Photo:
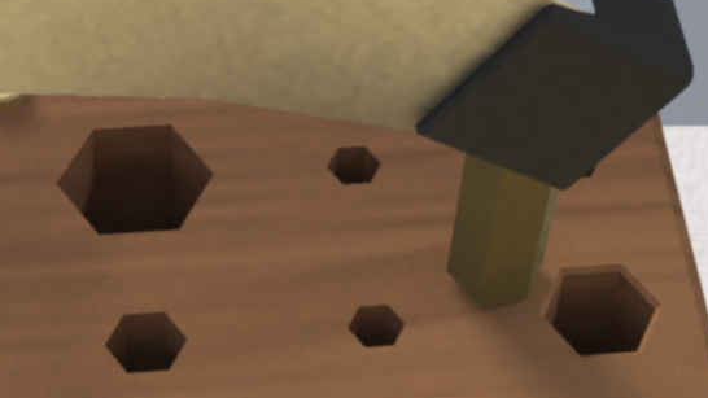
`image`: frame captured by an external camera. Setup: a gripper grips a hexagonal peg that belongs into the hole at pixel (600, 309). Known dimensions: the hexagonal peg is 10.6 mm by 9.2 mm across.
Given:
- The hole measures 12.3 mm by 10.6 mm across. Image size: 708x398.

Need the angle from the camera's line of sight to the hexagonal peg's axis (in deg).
35

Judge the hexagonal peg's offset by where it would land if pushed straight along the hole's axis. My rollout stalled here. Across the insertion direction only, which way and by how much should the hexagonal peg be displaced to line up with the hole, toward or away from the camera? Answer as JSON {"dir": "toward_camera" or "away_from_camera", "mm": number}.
{"dir": "toward_camera", "mm": 2.7}

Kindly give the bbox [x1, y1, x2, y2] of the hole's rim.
[546, 268, 654, 352]

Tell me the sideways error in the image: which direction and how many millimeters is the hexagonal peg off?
Left, 12.0 mm

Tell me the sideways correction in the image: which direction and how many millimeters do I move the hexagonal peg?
Right, 12.0 mm

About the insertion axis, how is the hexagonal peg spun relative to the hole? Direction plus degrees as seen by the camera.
CCW 2°

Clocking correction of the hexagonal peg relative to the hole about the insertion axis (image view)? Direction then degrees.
CW 2 deg

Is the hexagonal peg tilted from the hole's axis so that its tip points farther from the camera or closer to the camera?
farther

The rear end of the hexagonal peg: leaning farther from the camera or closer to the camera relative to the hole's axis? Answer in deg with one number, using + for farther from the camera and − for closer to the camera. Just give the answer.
-2

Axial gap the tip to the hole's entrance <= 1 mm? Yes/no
yes

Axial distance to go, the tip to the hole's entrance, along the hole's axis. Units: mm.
0.4 mm

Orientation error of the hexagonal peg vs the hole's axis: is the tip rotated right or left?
left

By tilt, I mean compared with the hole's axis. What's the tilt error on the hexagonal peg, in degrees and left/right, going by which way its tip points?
2° left

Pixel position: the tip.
(494, 268)

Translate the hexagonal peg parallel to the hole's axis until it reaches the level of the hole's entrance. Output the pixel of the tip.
(493, 270)
